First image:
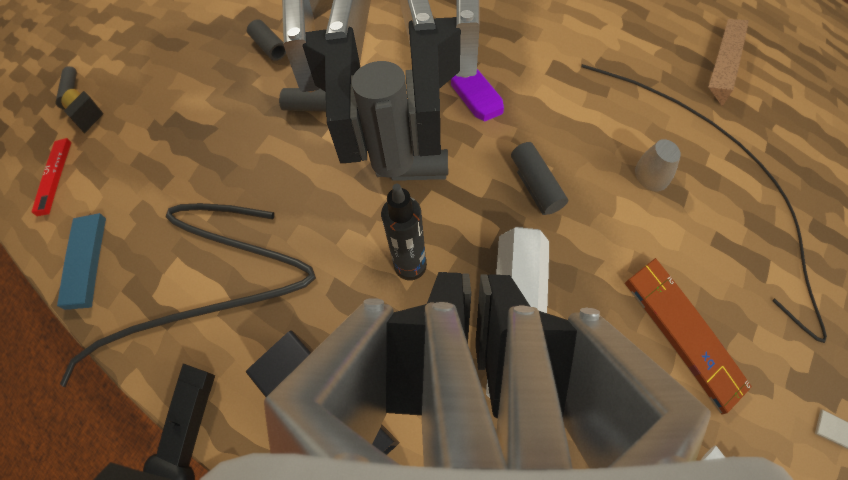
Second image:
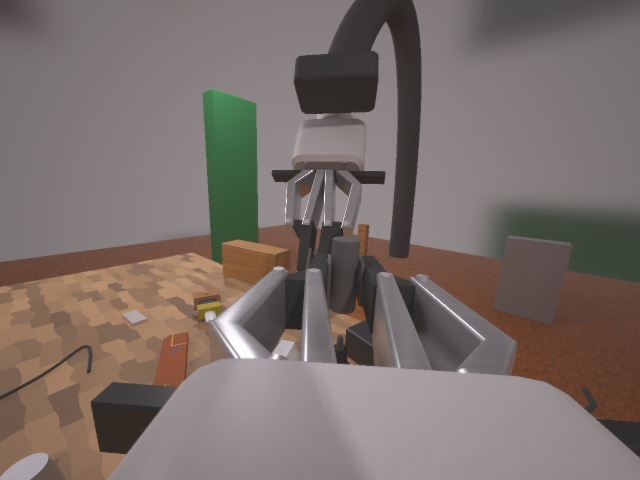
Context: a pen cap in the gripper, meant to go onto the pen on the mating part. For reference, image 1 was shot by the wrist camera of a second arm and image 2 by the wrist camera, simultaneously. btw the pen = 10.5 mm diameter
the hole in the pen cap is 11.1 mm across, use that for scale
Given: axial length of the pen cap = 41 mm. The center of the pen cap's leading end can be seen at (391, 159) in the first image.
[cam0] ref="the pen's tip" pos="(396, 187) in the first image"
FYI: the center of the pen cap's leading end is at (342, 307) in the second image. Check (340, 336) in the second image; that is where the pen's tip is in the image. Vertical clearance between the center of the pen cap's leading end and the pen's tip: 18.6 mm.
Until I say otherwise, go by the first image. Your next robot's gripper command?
It's lined up and straight, so slide it straight on.
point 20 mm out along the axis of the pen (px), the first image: (391, 157)
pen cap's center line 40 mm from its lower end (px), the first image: (378, 81)
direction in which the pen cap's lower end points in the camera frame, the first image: [0.04, 0.41, 0.91]
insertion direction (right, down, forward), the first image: [0.04, 0.41, 0.91]
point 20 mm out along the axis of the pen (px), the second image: (342, 305)
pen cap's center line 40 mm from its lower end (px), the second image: (346, 240)
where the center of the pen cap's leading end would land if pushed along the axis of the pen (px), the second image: (340, 336)
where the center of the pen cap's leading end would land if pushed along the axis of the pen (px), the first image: (396, 187)
